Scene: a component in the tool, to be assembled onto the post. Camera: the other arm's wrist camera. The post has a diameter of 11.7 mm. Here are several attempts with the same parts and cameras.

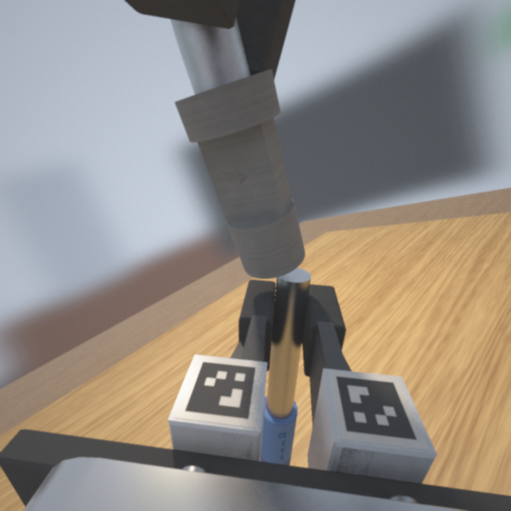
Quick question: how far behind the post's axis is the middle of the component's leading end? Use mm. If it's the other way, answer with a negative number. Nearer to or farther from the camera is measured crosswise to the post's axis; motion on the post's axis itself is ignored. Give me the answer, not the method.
1
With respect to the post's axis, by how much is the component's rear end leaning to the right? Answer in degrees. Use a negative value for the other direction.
-17
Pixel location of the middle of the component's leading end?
x=274, y=259
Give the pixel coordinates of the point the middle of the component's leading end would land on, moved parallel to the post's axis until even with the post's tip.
x=273, y=270
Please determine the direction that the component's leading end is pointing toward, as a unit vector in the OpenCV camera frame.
[0.27, 0.81, 0.52]

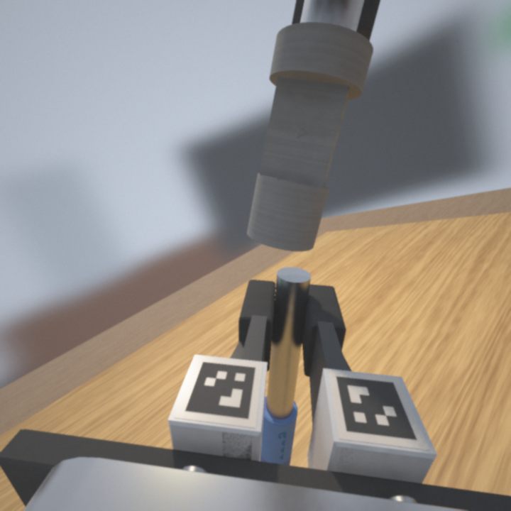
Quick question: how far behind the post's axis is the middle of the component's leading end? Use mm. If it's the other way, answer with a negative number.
-2
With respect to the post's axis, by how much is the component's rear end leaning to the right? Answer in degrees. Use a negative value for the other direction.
8
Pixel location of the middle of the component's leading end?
x=280, y=239
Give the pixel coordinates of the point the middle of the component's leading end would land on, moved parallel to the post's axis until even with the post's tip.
x=277, y=275
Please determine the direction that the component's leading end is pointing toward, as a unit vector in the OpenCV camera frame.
[-0.18, 0.93, 0.32]

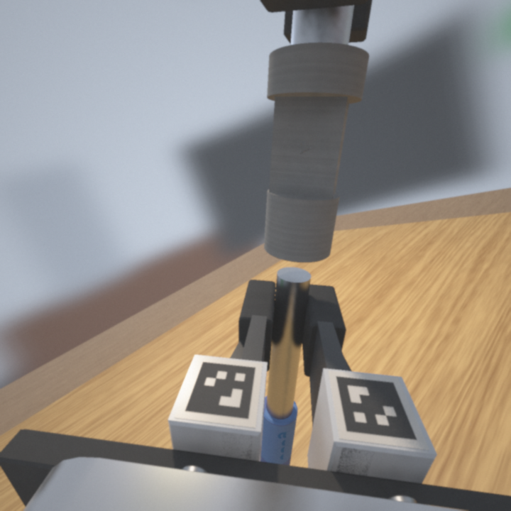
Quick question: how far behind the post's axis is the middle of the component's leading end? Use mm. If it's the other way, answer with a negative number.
0
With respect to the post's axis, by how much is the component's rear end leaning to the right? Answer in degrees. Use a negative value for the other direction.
0
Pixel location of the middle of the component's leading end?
x=296, y=249
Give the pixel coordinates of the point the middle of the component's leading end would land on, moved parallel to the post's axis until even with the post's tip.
x=293, y=274
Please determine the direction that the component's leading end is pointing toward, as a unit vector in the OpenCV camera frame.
[-0.04, 0.92, 0.39]
